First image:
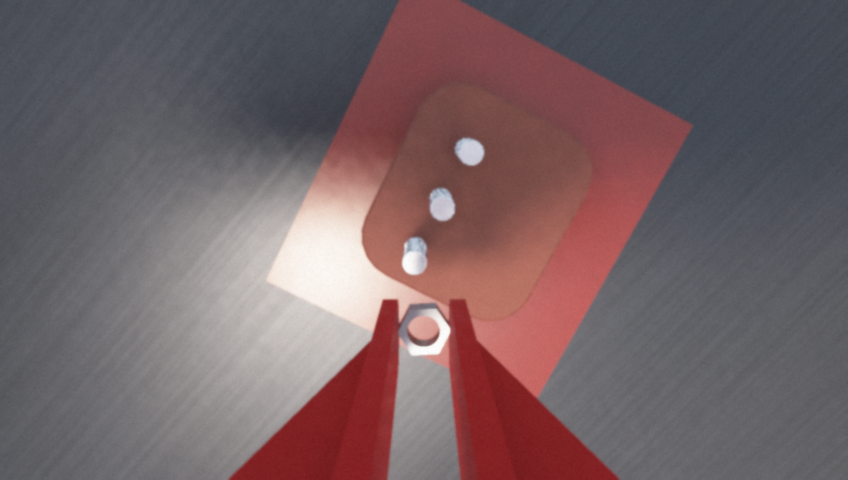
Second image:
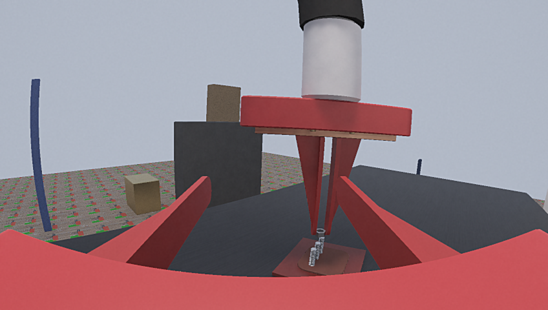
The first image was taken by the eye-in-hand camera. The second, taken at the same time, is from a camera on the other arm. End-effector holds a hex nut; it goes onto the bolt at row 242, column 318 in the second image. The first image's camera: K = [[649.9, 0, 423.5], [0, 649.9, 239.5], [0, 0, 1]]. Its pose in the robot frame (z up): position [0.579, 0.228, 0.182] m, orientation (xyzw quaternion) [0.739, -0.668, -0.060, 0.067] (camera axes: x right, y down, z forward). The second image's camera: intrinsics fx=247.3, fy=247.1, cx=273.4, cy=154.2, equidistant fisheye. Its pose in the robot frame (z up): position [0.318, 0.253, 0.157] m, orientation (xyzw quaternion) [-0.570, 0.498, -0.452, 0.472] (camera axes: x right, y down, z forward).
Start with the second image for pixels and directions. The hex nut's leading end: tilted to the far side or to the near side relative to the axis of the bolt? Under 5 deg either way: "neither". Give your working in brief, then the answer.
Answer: If it were straight, the hex nut would be seen about 64° from end-on
It's seen about 64° from end-on
Its rear end leans 64 - 64 = 0°
Answer: neither

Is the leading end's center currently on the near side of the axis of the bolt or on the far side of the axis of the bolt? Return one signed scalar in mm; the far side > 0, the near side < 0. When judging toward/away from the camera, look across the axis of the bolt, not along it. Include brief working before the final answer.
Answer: Leading end at (319, 235), bolt at (318, 242)
Gap along the axis ≈ 20.5 mm
Pushed straight on, it lands at (317, 253)
Its miss has a component of 10.4 px to the near side
Scale that way ≈ 0.46 px/mm
Offset = 10.4 / 0.46 = 22.6 mm
Answer: -22.6
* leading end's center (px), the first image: (423, 324)
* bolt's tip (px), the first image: (442, 208)
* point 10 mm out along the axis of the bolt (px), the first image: (443, 214)
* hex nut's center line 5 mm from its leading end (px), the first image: (423, 331)
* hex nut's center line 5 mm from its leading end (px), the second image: (320, 230)
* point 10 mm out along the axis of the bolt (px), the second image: (319, 234)
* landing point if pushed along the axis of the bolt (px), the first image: (423, 298)

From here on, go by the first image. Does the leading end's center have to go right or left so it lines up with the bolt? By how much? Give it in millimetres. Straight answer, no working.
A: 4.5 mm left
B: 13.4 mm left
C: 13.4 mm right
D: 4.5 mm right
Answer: D

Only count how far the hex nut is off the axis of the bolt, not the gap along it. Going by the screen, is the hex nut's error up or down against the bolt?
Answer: The error is down on the screen.

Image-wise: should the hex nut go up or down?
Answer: Up
